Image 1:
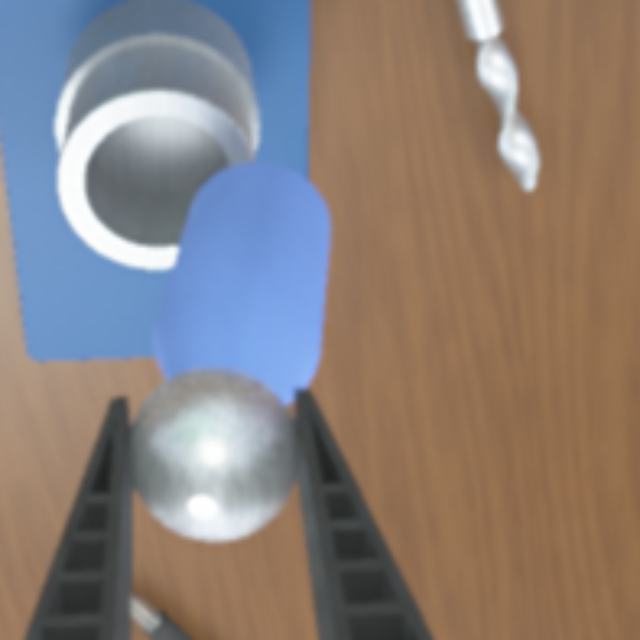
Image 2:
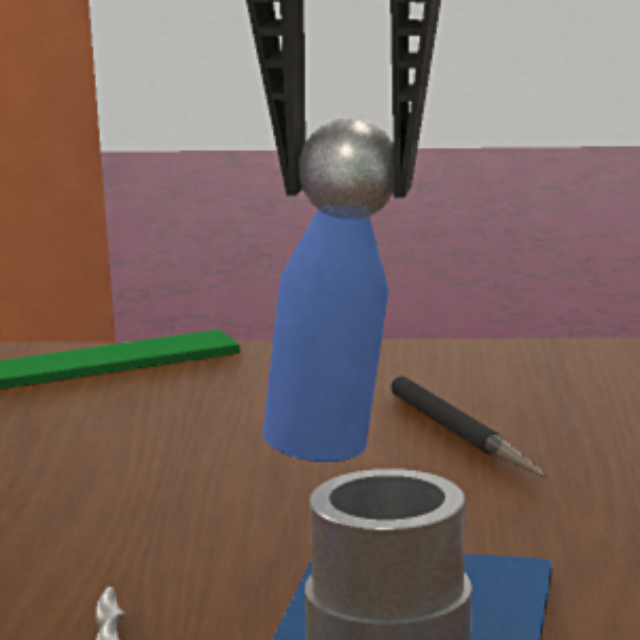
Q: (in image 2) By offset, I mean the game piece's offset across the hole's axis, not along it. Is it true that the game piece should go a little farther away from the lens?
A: No
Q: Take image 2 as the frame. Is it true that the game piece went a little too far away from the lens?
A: Yes
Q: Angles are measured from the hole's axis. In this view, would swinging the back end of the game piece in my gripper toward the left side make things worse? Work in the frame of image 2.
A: No
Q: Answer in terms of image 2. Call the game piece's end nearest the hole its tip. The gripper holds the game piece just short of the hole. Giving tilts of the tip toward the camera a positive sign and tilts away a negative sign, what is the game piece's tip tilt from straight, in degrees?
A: -4°
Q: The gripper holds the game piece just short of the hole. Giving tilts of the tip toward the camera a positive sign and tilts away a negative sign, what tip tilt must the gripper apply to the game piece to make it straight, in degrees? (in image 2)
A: +4°
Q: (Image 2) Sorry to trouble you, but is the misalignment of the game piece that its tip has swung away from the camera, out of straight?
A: Yes
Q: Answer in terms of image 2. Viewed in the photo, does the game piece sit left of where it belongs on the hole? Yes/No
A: Yes
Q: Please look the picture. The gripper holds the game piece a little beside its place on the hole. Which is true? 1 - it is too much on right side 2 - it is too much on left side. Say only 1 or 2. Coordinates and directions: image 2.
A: 2
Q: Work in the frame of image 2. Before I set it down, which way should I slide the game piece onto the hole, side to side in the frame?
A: Right
